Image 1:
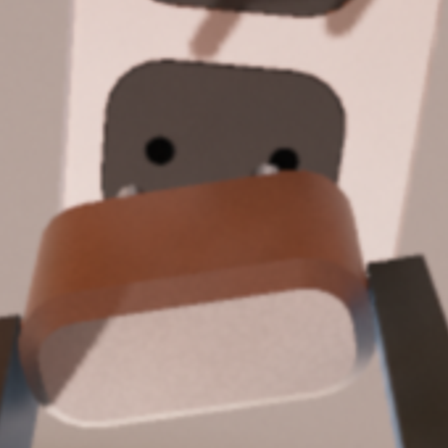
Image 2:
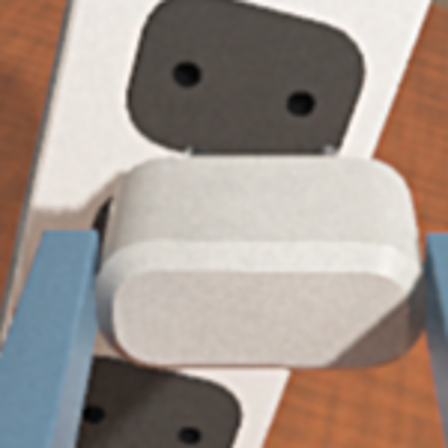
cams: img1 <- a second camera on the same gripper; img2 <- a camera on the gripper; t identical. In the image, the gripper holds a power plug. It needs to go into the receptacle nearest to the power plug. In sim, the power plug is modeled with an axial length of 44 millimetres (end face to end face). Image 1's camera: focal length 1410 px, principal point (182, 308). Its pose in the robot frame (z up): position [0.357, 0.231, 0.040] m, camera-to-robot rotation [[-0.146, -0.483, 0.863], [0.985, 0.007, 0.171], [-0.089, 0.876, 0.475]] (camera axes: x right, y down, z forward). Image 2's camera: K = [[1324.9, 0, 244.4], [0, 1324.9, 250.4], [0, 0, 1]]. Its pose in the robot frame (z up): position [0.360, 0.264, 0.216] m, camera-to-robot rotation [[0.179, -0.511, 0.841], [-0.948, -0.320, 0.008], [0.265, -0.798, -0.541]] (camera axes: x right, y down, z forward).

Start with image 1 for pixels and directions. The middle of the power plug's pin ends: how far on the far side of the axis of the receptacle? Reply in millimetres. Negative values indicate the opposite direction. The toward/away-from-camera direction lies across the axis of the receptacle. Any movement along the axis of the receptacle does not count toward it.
-2.2
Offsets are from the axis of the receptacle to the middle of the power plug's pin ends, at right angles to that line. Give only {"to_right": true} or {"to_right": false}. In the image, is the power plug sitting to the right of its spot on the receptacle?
{"to_right": false}
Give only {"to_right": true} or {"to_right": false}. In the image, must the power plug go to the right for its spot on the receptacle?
{"to_right": true}
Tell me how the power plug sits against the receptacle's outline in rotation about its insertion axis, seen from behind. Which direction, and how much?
Counterclockwise, 15 degrees
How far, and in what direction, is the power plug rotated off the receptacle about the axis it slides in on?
15 degrees counterclockwise
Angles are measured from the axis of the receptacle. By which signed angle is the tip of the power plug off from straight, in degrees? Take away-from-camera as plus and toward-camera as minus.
-3°
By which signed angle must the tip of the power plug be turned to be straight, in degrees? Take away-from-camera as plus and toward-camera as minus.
+3°
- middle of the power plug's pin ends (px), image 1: (198, 188)
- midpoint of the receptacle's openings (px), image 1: (222, 156)
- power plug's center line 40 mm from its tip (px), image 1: (196, 340)
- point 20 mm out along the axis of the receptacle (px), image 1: (224, 210)
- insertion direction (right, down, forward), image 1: [0.01, -0.48, 0.88]
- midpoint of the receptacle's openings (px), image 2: (244, 89)
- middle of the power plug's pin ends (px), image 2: (262, 156)
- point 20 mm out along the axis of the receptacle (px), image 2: (240, 150)
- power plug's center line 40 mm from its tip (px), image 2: (260, 301)
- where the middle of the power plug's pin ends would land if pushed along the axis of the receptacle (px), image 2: (263, 104)
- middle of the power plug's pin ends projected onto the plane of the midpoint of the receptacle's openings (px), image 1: (198, 143)
